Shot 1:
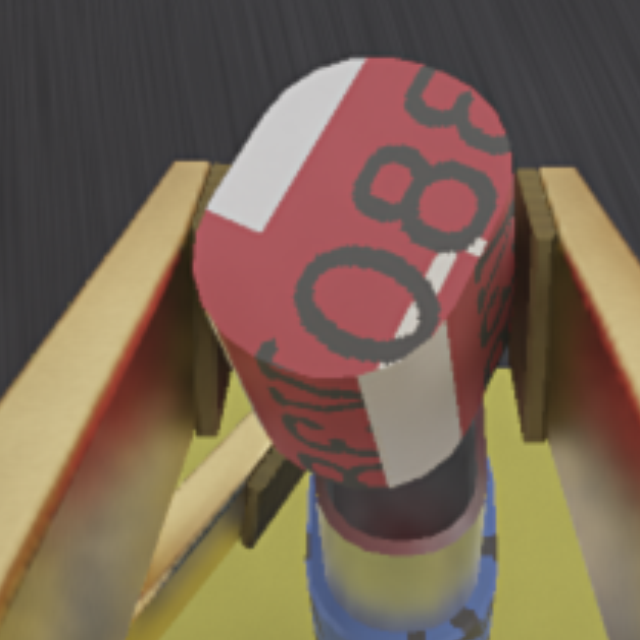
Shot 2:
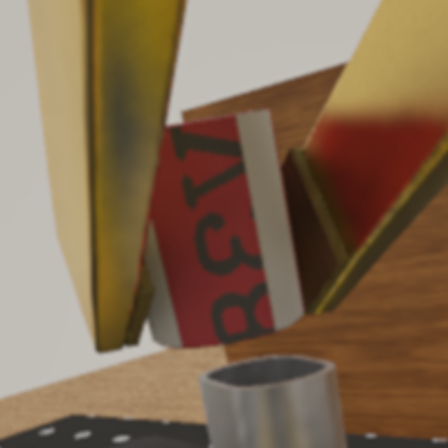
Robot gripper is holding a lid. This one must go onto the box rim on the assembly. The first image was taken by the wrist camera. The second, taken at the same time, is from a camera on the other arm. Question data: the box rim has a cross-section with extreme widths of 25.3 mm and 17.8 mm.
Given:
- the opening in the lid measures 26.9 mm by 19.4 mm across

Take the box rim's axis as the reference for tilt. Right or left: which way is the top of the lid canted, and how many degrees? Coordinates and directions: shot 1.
Left, 5 degrees

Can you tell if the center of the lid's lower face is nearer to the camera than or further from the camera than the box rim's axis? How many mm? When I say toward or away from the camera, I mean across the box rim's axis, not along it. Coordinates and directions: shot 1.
further, 6 mm

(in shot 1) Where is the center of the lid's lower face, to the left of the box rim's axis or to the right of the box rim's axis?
left

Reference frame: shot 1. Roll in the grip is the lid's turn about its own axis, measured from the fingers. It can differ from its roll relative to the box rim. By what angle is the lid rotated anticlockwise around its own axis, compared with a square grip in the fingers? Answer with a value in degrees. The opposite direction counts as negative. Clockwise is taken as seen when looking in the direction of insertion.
-26

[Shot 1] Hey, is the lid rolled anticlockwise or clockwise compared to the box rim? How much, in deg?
clockwise, 27°

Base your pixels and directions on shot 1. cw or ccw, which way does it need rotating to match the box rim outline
ccw

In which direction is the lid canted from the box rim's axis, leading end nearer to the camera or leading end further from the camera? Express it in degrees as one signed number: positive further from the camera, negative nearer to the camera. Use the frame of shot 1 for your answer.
7

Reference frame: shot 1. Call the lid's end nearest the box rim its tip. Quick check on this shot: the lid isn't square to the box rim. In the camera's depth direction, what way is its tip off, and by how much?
Away from the camera, 7°

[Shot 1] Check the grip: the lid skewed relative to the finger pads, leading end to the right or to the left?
right

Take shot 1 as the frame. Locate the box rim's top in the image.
(400, 434)

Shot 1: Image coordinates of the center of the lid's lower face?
(384, 338)

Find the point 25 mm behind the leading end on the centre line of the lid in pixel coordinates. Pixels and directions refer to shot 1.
(359, 226)

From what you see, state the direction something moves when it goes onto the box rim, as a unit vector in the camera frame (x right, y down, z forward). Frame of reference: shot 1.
[0.02, 0.70, 0.72]

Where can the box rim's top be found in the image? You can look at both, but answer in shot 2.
(264, 370)

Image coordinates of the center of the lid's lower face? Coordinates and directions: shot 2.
(230, 316)

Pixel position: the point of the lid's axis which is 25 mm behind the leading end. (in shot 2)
(195, 151)

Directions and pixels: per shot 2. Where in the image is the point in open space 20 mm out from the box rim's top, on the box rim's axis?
(242, 240)

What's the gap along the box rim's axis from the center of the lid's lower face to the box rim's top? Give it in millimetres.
9 mm

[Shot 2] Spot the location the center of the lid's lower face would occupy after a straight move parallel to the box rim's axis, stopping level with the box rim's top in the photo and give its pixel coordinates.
(239, 368)

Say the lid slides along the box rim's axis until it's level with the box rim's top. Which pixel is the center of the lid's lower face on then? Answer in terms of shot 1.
(385, 379)

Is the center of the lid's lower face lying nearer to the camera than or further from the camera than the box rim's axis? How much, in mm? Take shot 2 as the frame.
further, 5 mm

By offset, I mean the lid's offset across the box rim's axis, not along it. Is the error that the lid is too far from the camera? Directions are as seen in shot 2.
Yes

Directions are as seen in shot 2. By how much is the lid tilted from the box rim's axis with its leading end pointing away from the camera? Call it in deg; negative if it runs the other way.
8

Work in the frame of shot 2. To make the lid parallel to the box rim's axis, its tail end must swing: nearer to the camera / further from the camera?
further
